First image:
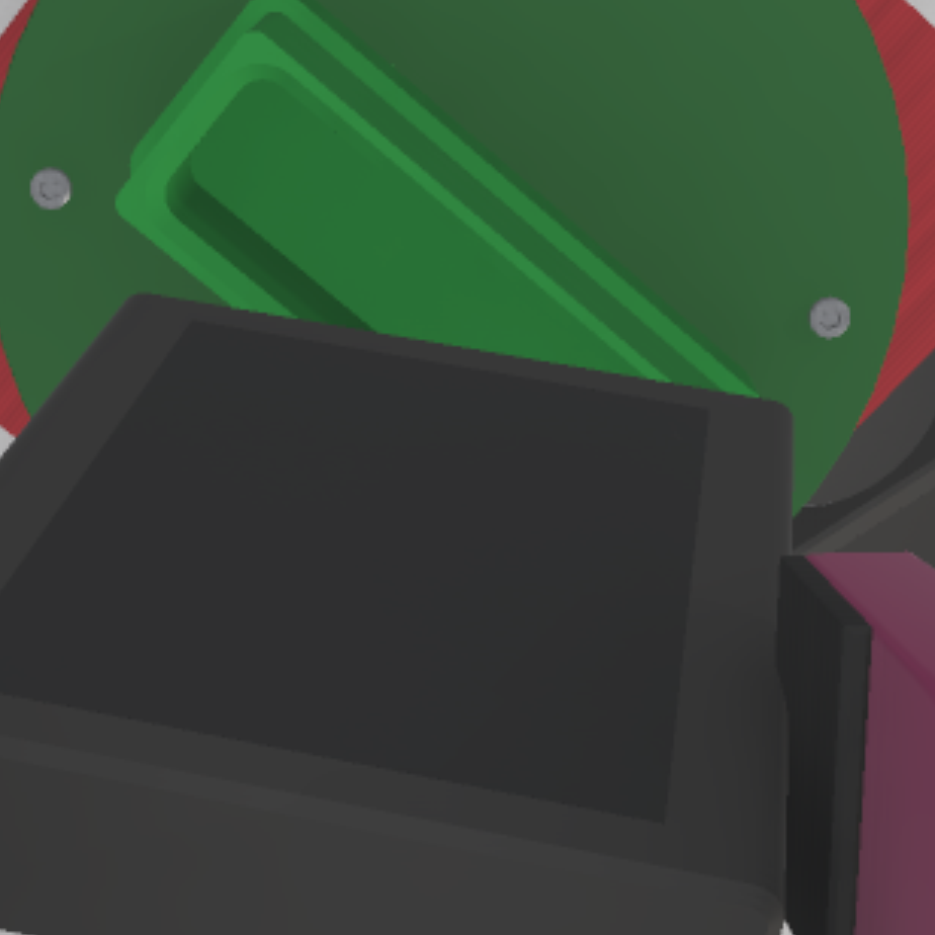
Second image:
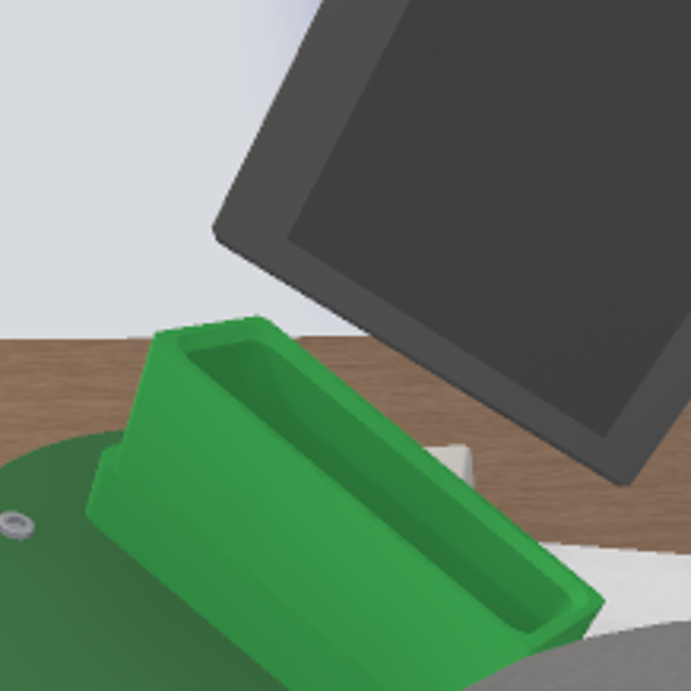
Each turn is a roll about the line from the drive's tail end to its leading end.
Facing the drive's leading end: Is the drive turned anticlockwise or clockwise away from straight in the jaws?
Anticlockwise
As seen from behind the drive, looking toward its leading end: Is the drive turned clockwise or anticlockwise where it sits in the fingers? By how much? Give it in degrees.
5.9° clockwise
